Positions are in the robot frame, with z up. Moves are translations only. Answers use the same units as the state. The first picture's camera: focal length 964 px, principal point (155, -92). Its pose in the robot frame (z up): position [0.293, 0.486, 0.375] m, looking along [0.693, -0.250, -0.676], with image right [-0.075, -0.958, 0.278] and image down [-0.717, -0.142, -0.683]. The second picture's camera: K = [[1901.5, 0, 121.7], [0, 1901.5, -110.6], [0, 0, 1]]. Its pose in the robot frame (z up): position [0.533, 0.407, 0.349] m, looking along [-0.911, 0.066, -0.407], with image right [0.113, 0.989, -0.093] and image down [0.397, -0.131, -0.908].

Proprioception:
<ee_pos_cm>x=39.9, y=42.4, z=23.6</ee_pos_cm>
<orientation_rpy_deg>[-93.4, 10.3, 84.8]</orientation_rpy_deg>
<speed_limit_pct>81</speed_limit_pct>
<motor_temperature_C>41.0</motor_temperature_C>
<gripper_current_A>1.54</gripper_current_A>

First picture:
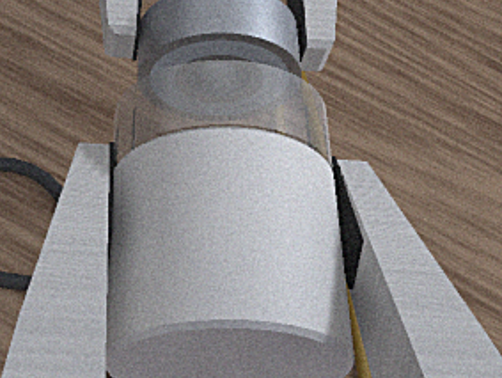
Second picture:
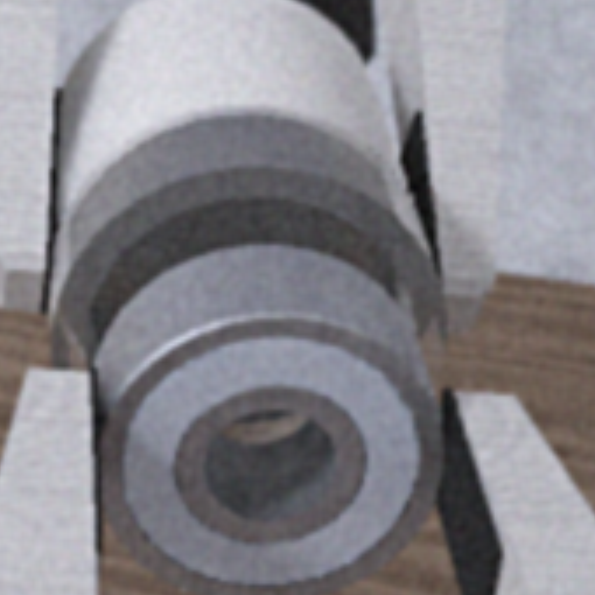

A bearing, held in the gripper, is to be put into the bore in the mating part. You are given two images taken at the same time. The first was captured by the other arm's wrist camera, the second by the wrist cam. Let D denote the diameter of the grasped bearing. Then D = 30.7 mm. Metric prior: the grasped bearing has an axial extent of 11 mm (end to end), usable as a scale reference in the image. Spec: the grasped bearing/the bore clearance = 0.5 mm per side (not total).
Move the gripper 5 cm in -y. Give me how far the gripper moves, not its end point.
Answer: x=0.0, y=-5.0, z=0.0

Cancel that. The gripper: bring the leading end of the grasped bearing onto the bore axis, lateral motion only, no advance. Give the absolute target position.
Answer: x=39.9, y=42.4, z=23.6
